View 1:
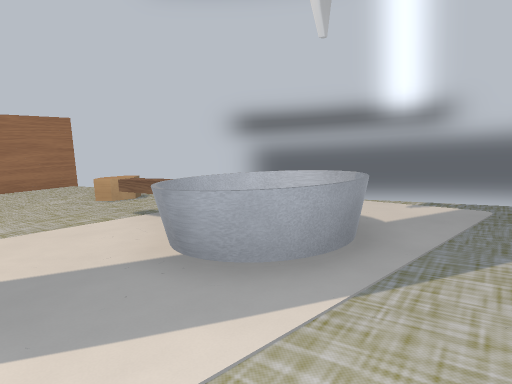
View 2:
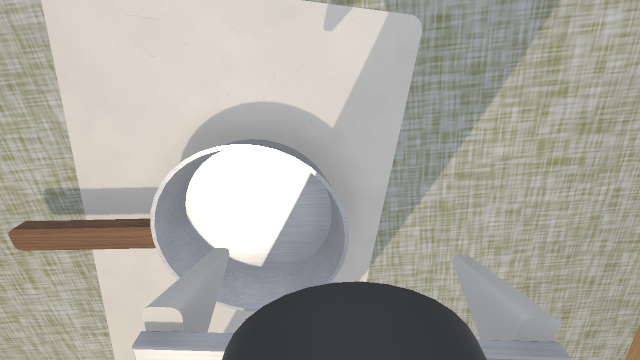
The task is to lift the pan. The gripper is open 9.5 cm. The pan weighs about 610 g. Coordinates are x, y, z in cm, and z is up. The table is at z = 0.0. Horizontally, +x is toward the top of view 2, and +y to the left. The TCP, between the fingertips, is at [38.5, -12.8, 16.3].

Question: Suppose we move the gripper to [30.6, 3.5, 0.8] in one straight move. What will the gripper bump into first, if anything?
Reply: The pan

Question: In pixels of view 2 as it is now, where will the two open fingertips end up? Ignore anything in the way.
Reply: [112, 220] and [210, 223]

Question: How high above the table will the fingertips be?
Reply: 0.8 cm
